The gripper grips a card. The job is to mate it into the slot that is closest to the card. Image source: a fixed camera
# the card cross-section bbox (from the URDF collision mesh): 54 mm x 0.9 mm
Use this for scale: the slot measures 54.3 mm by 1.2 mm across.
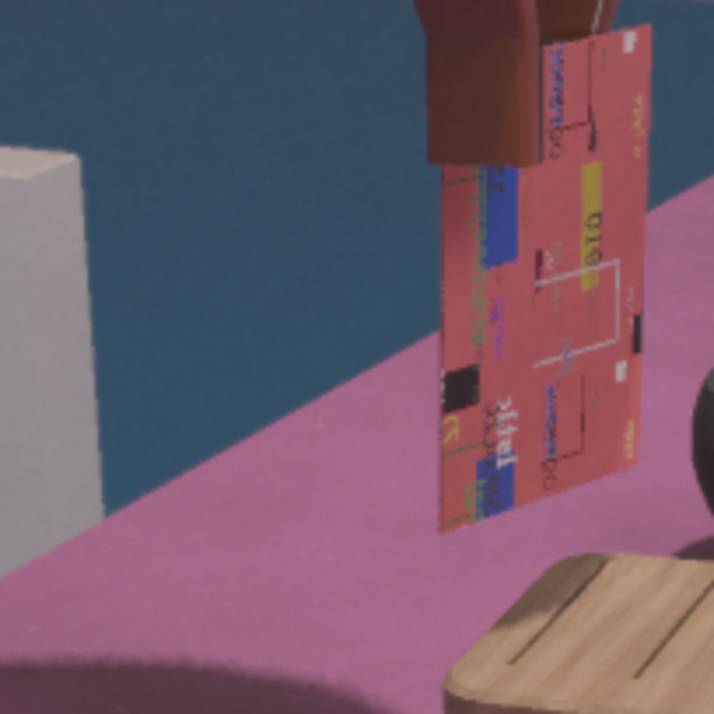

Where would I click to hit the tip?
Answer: [541, 498]

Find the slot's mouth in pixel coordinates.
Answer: [557, 610]

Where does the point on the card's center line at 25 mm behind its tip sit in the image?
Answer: [544, 370]

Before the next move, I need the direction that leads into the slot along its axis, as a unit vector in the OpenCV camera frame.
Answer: [0.02, 0.95, 0.30]

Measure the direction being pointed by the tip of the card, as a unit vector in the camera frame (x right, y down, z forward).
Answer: [-0.03, 0.95, 0.31]

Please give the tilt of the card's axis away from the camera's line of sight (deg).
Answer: 70.1 degrees

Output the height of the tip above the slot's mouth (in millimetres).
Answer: 20.0 mm

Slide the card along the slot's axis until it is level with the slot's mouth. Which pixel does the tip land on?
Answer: [544, 598]

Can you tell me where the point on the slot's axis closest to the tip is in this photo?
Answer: [555, 509]

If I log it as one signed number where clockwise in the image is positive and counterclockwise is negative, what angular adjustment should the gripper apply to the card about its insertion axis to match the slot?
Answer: -23.6°

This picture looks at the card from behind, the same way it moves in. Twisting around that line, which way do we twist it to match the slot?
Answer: Counterclockwise.

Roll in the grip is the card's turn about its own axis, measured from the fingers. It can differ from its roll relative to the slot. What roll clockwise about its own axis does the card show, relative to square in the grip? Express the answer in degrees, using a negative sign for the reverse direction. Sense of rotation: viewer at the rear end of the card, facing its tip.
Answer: 26.4

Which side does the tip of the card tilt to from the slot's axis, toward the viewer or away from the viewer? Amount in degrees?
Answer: Away, 0.7 degrees

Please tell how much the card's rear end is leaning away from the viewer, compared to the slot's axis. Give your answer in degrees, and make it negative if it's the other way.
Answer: -0.7

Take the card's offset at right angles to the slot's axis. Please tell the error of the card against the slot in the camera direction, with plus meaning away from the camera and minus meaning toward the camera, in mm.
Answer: +6.5 mm

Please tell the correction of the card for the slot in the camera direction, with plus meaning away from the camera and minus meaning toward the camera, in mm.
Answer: -6.5 mm

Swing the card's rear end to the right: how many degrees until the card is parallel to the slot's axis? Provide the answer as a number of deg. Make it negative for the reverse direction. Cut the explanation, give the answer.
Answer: -2.4

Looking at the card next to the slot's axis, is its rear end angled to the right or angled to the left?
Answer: Right
